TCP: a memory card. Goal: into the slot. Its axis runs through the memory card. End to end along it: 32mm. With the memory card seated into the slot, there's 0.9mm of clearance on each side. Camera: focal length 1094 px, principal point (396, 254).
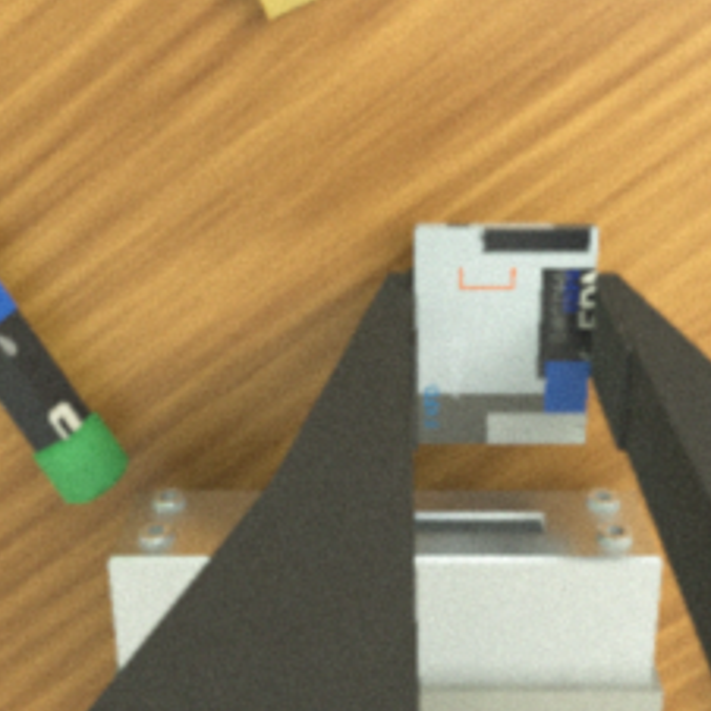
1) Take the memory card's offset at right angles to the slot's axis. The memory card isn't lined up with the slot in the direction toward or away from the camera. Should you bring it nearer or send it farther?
Nearer

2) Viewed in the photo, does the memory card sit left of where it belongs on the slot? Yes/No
No

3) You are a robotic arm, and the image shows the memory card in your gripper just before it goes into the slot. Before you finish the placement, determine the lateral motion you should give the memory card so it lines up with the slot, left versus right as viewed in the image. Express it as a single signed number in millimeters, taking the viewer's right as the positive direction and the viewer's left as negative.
-6.7 mm
